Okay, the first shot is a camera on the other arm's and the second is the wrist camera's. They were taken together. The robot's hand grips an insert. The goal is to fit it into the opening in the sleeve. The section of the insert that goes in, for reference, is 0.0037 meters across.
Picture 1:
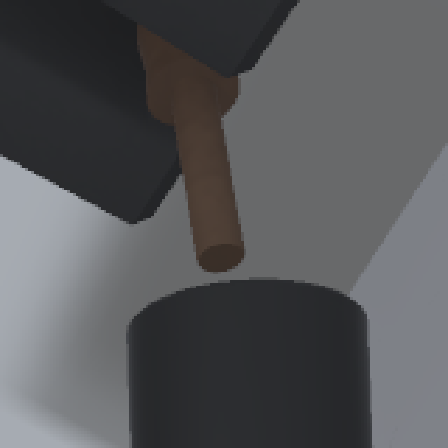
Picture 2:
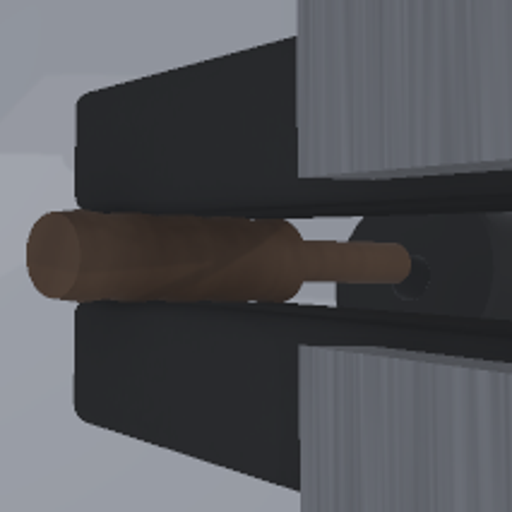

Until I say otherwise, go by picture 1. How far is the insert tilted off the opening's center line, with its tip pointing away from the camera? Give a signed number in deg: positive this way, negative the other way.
-11
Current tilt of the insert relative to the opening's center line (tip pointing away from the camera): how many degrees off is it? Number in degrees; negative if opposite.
-11
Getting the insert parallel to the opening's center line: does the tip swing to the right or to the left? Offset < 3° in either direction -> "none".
left
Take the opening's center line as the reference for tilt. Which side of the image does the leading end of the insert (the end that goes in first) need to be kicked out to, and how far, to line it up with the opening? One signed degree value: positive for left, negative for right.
7°
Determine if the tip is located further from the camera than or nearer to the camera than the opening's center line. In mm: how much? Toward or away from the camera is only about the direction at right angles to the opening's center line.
nearer, 1 mm
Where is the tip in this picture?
(221, 258)
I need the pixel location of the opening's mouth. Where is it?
(246, 326)
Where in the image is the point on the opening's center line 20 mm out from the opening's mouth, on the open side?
(236, 68)
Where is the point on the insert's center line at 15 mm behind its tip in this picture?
(192, 90)
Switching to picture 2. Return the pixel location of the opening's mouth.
(410, 277)
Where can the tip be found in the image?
(394, 263)
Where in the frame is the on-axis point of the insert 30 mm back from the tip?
(135, 257)
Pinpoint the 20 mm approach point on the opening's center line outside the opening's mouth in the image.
(252, 224)
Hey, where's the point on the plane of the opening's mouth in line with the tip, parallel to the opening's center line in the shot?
(430, 275)
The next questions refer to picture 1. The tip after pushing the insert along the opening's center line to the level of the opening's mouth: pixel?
(223, 320)
